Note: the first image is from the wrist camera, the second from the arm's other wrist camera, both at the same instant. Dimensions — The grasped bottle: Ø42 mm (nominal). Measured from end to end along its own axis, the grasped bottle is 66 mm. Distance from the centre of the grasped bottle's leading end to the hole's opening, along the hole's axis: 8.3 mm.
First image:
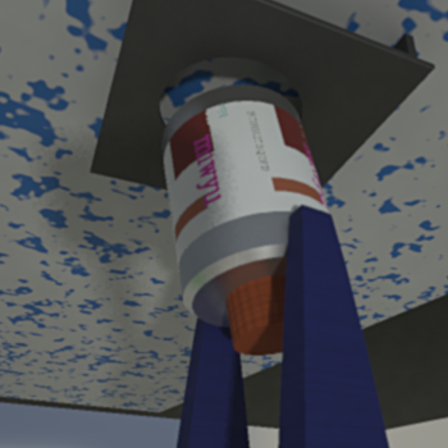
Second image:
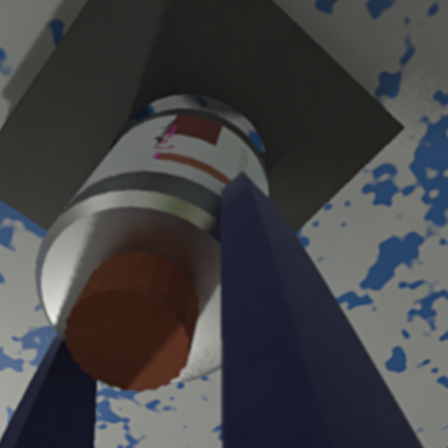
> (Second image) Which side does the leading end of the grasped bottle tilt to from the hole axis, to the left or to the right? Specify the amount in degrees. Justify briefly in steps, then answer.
Leading end at x=187, y=186
50 mm back along its center line: x=147, y=289
If it were straight, that would be at x=193, y=291
The difference has a component of 45.9 px to the left
At about 5.37 px/mm, that's 45.9 / 5.37 = 8.5 mm
Its back end leans asin(8.5 / 50) = 10° that way, so its leading end points to the right
Answer: Right, 10 degrees

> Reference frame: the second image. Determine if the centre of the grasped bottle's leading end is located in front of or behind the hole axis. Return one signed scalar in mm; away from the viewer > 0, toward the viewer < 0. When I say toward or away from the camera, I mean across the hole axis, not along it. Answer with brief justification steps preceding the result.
The second image: leading end at x=187, y=186, hole at x=186, y=175
The first image: leading end at x=231, y=136, hole at x=231, y=115
Let g be the gap along the axis, d the offset away from the second image's camera, and s the offset to the right in the second image
s ≈ 0.0 mm
In the second image it looks 2.9 mm out along the axis: 0.37 g + 0.93 d = 2.9
In the first image it looks 6.2 mm out along the axis: 0.73 g - 0.63 d + 0.25 s = 6.2
Solving: g = 8.3 mm, d = -0.2 mm
Answer: -0.2

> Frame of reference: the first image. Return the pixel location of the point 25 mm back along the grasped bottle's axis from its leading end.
x=246, y=203

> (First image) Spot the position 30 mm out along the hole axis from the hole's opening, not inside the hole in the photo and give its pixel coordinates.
x=231, y=196

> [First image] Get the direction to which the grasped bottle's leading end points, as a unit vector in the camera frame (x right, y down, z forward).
[-0.18, -0.87, 0.45]

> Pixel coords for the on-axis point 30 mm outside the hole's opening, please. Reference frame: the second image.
x=189, y=224

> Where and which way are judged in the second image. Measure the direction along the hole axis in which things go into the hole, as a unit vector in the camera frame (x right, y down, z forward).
[0.00, -0.51, 0.86]

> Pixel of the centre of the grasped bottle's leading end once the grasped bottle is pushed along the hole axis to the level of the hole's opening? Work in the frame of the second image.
x=187, y=174

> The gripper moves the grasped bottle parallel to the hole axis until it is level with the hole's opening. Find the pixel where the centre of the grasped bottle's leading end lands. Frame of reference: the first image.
x=231, y=115
